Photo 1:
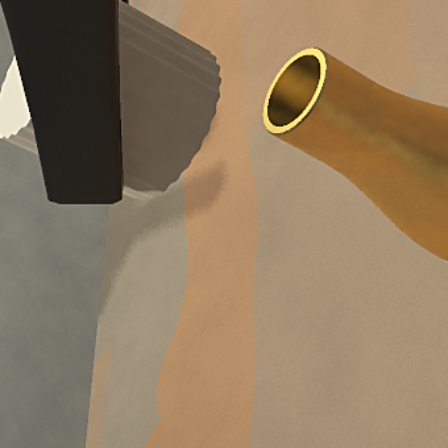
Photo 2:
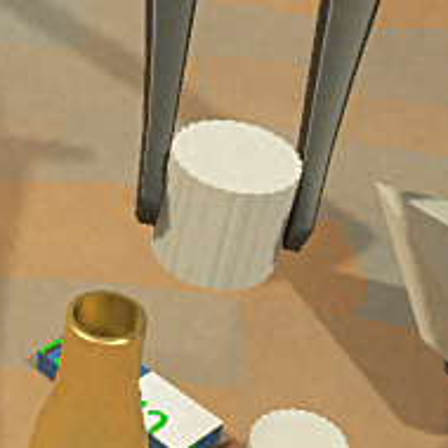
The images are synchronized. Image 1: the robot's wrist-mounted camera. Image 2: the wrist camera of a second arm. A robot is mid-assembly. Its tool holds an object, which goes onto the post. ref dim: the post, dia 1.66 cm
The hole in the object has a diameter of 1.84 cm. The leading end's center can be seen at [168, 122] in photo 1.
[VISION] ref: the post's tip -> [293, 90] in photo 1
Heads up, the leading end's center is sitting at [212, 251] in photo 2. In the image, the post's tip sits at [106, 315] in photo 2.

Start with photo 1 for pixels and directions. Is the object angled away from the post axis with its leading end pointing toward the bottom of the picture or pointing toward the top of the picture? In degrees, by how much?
0°

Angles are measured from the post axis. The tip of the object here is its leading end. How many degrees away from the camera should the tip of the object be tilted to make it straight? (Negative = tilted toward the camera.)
-4°

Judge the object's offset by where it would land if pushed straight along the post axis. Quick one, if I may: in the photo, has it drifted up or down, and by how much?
Down, 13.8 mm

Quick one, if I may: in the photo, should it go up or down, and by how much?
Up, 13.8 mm

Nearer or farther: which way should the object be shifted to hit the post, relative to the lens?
Farther

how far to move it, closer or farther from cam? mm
farther, 12.5 mm
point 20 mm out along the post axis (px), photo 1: [197, 35]
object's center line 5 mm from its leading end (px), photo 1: [140, 108]
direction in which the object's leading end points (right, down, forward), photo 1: [0.80, 0.43, 0.42]
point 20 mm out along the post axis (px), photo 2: [117, 236]
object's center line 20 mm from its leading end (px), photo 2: [234, 163]
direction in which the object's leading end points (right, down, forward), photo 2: [-0.13, 0.74, 0.66]
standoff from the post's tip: 2.23 cm
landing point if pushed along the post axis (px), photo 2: [195, 339]
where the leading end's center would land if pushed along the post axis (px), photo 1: [286, 184]
